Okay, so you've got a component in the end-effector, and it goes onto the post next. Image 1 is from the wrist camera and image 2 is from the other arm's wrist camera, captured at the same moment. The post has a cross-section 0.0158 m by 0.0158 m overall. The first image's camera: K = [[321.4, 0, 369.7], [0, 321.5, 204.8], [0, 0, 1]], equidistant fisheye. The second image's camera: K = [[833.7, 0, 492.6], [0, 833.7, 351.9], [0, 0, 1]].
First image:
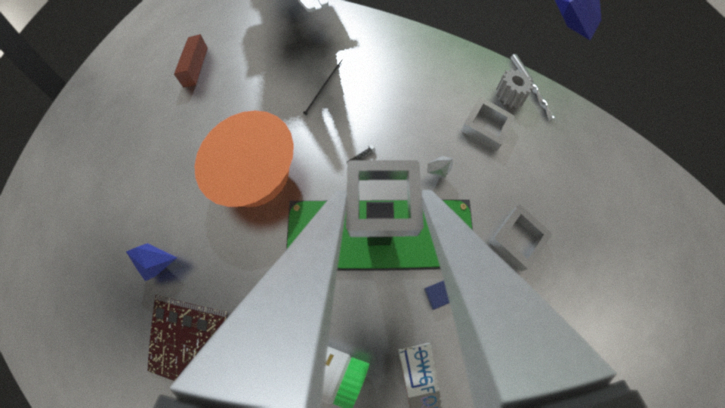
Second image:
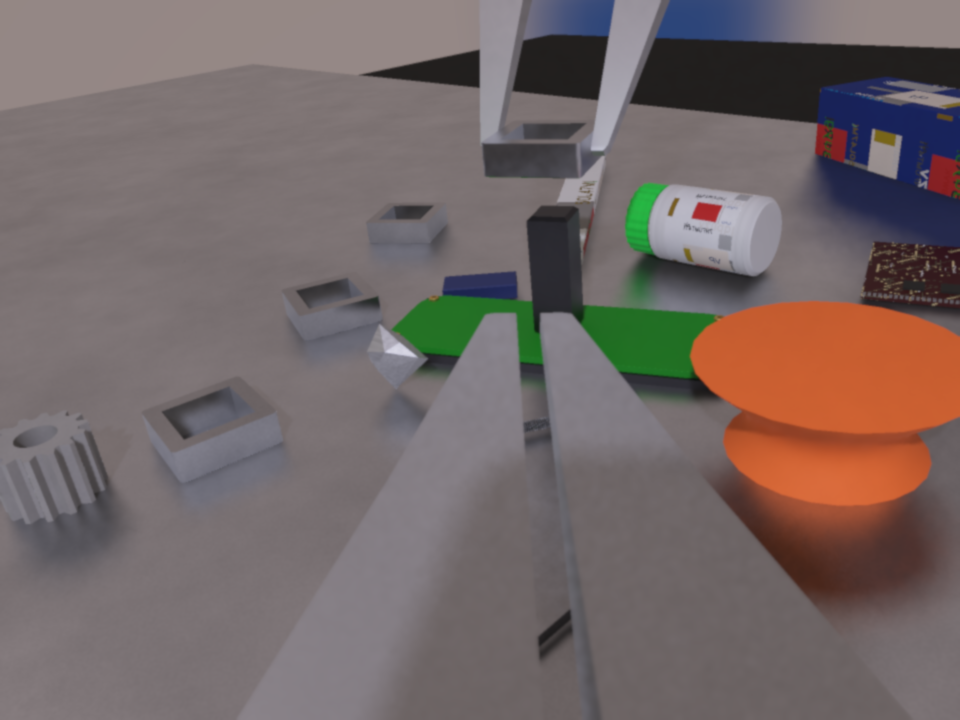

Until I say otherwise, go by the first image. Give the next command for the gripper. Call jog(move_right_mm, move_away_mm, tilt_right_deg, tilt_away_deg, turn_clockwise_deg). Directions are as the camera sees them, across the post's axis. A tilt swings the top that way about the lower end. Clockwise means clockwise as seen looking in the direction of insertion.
jog(-1.2, -0.6, 0, 0, 0)
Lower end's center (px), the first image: (383, 202)
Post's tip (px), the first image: (380, 214)
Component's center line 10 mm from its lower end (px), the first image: (384, 195)
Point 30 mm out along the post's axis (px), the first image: (381, 194)
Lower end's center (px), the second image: (546, 164)
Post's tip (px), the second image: (552, 211)
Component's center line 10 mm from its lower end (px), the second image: (544, 136)
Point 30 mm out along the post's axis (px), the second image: (548, 129)
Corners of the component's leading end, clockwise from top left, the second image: (482, 177), (516, 151), (606, 152), (581, 178)
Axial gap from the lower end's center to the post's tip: 17.7 mm
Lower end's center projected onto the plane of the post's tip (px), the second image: (549, 211)
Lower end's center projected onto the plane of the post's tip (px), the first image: (382, 213)
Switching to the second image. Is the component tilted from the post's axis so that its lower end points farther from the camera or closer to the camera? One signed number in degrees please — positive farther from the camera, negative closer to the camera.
0
